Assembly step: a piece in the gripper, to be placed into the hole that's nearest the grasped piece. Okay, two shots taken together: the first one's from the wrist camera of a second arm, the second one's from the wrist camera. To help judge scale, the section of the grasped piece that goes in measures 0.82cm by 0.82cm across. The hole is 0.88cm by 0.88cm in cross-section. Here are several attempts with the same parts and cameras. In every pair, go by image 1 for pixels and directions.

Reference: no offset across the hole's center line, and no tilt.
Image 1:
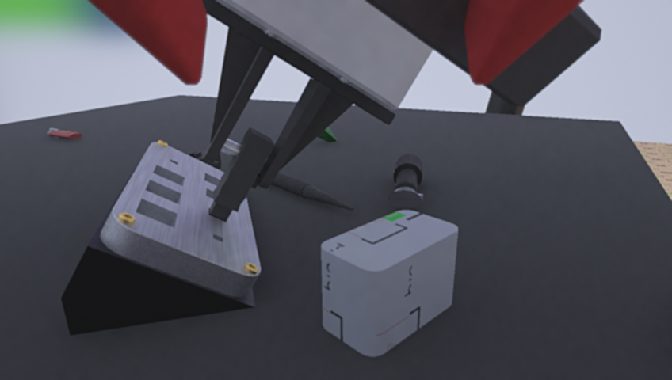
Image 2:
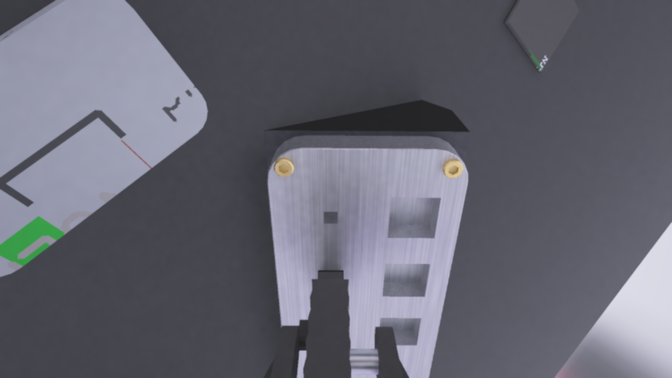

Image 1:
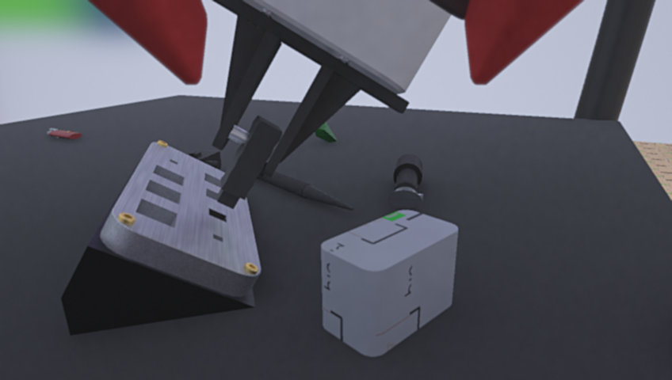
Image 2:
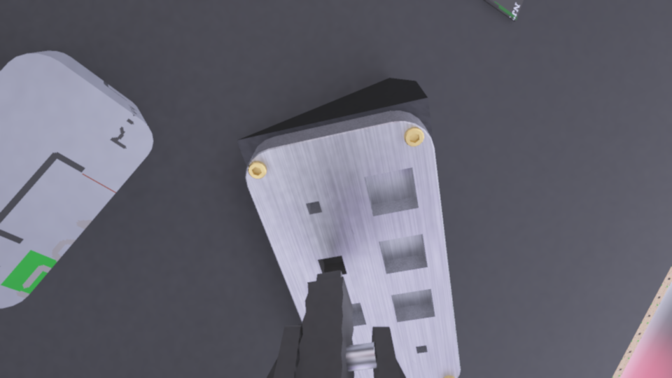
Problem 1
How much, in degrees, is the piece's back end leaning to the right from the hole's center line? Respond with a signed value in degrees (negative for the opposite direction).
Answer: 1

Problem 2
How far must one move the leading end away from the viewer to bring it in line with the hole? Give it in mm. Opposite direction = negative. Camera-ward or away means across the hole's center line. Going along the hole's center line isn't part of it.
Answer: 0.0

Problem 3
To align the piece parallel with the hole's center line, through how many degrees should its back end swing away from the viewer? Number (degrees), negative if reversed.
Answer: 0
